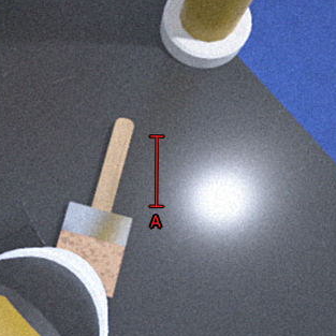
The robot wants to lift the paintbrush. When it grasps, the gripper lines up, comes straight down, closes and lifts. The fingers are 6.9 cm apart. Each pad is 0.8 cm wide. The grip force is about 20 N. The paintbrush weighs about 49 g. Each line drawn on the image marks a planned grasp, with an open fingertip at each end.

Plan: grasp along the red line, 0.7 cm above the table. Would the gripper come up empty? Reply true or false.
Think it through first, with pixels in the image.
Open fingertips: [156, 206] and [156, 136]
Way in: clear.
Between the pads: nothing. They close 2.1 cm to the side of it.
Answer: true
